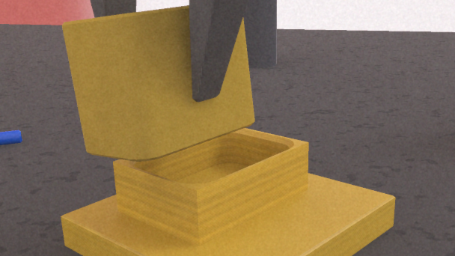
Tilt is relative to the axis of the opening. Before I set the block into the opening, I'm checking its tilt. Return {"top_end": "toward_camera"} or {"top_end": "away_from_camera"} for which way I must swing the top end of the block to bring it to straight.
{"top_end": "toward_camera"}

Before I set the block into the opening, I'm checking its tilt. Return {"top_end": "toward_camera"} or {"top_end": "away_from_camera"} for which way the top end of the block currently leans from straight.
{"top_end": "away_from_camera"}

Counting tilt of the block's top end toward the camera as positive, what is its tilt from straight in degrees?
-5°

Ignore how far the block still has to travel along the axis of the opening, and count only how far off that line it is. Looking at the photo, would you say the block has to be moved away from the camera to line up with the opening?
Yes

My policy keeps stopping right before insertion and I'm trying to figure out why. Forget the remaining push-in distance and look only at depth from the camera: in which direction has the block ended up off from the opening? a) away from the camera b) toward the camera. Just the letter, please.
b

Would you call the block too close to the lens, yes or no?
Yes

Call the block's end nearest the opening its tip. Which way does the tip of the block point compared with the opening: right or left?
Right

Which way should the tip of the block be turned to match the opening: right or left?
Left

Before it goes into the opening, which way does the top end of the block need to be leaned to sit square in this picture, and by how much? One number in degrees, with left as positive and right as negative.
-5°

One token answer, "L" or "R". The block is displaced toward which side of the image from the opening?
L

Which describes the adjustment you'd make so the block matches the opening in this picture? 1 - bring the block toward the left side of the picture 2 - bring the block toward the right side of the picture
2

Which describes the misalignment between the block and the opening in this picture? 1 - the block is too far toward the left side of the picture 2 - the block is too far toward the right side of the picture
1
